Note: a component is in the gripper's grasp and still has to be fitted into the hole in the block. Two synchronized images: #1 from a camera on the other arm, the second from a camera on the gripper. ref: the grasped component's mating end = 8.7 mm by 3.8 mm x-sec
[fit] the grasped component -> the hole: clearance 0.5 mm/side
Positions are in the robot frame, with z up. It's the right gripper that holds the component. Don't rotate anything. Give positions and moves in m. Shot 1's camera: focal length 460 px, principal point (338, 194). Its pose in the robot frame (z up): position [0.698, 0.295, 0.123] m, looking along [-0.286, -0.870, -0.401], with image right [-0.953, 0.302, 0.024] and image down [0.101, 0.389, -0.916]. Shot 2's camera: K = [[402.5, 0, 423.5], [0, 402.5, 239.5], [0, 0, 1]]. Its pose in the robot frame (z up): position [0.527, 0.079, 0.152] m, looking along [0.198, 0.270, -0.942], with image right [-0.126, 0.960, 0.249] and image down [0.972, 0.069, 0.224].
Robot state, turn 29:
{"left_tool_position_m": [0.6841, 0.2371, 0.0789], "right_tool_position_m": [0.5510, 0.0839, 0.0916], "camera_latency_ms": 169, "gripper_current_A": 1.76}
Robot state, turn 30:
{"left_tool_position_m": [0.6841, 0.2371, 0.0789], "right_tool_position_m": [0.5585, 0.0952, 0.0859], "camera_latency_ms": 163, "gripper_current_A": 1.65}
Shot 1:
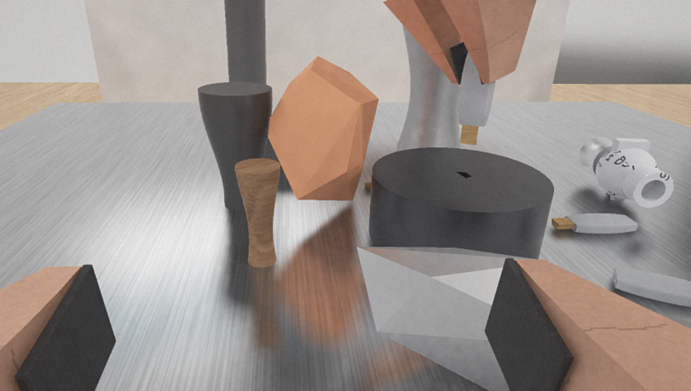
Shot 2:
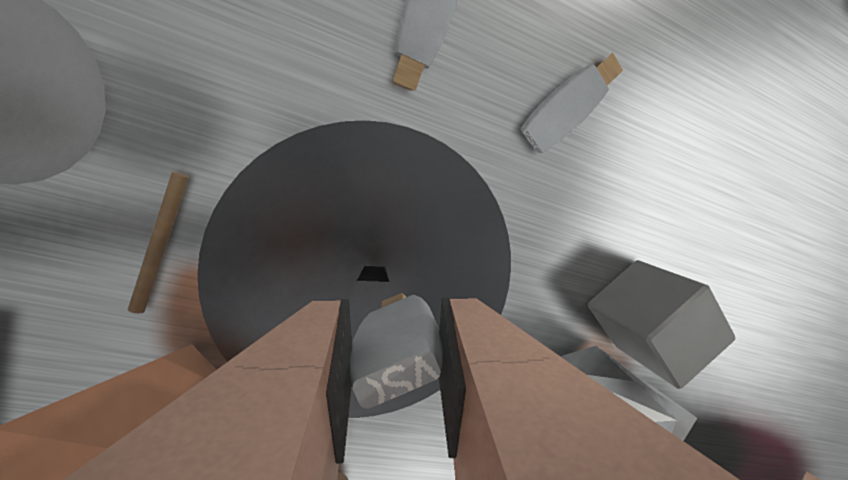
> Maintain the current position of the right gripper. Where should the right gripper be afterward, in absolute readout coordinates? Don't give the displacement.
[0.5585, 0.0952, 0.0859]
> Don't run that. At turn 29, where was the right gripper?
[0.5510, 0.0839, 0.0916]
